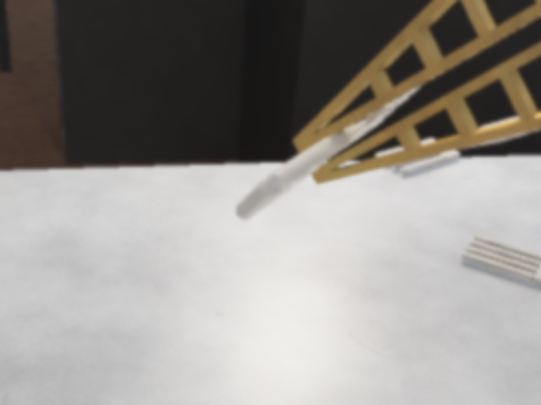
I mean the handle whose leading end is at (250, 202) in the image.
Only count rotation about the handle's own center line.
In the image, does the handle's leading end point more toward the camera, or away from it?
Toward

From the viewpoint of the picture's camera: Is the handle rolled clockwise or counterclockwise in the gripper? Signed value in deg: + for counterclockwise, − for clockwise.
11

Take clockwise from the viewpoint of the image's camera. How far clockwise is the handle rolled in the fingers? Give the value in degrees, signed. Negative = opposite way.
-11
